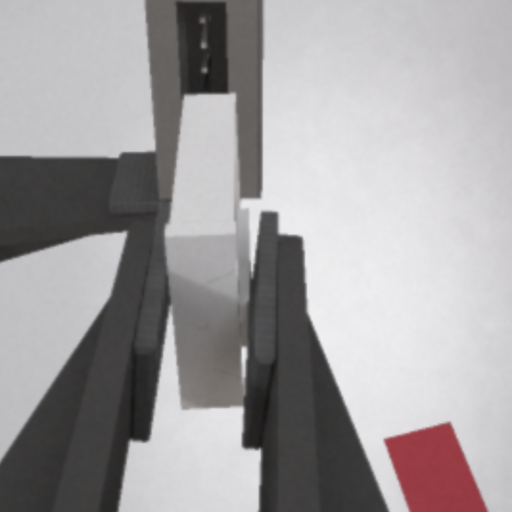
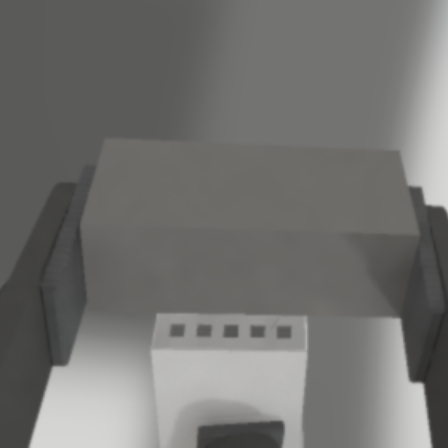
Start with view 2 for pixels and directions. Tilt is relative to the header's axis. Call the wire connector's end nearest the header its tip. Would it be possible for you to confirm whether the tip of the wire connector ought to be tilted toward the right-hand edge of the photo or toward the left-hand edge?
It ought to be tilted toward the right-hand edge.
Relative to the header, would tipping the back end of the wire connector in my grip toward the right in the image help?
No
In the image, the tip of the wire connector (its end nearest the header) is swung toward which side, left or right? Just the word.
left
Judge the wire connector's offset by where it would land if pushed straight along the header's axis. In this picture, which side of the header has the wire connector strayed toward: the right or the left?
It has strayed toward the left.
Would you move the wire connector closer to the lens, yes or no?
Yes
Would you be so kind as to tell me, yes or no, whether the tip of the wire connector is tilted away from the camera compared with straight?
No
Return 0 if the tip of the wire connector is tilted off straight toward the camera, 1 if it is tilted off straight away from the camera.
0
